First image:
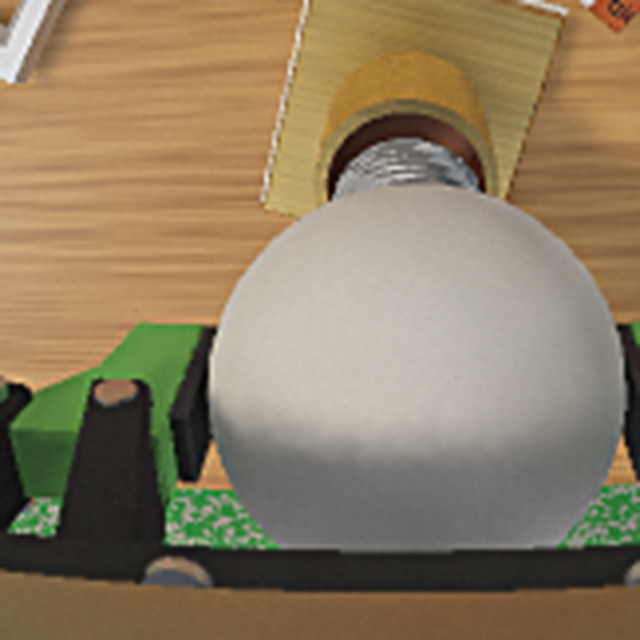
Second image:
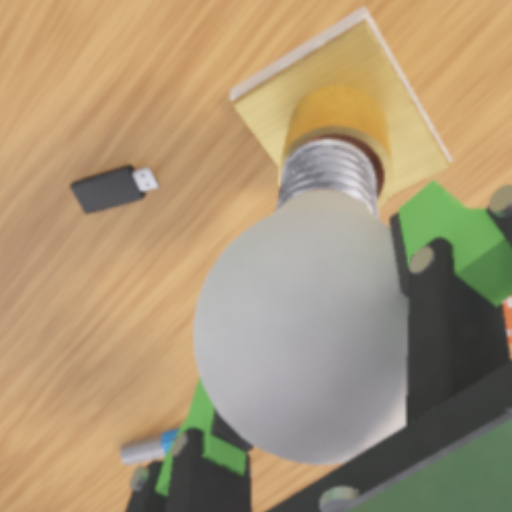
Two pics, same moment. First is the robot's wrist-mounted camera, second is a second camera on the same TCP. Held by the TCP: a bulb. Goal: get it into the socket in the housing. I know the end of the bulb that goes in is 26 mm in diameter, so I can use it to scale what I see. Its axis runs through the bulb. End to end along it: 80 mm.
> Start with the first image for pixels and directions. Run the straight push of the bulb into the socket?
Not yet. Swing the bulb's tail end 2° to the far side, pivoting on its leading end. Shift the bulb 2 mm to the near side. Then guide it straight in.
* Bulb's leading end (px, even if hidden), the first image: [407, 206]
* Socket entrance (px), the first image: [406, 187]
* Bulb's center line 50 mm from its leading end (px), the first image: [415, 364]
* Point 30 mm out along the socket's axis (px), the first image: [404, 271]
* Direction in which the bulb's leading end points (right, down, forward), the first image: [-0.02, -0.38, 0.93]
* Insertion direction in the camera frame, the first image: [0.00, -0.41, 0.91]
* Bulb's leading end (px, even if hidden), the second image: [328, 178]
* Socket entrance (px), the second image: [335, 178]
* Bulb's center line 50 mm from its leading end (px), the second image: [321, 308]
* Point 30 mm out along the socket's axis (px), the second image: [331, 240]
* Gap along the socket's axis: 3 mm
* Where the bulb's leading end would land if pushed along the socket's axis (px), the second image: [328, 173]
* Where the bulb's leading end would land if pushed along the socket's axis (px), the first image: [407, 200]
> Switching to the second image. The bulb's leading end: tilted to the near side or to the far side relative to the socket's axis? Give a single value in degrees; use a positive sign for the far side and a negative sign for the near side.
-2
